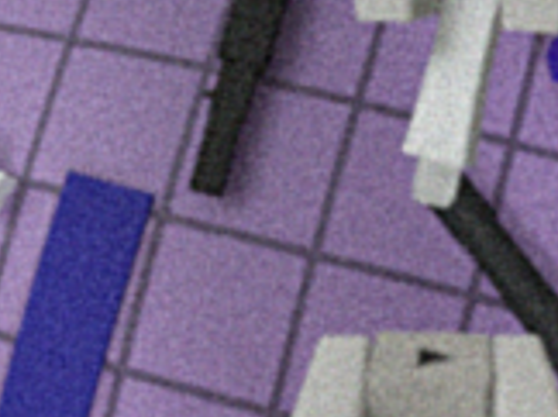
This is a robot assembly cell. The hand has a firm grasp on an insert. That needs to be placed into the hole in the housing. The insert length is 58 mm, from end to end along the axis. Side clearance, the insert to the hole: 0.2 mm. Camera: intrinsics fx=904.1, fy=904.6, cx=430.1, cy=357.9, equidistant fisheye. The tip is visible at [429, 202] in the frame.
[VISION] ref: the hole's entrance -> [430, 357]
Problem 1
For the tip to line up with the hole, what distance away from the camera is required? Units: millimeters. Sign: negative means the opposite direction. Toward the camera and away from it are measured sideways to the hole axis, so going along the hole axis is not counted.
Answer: 0.8

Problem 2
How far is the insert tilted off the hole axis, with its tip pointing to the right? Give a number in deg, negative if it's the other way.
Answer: -12.5

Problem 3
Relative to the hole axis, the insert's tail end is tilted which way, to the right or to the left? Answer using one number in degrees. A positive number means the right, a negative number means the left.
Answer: 12.5

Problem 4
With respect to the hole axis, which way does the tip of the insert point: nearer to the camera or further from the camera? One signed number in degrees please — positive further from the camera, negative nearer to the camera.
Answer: -7.6

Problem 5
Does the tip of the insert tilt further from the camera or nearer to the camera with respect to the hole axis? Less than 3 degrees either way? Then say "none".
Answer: Nearer

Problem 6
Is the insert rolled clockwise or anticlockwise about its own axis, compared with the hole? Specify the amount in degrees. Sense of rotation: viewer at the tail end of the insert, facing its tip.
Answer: Can't tell exactly from this view: somewhere between 29.0 degrees clockwise and 9.0 degrees anticlockwise. I'd look again from closer, or from another side.

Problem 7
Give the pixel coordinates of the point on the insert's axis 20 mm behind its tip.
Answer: [459, 73]

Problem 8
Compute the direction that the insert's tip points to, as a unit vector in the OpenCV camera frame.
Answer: [-0.22, 0.92, 0.33]

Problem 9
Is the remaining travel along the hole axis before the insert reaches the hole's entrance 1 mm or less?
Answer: No

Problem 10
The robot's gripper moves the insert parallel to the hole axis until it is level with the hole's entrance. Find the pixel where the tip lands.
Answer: [428, 359]
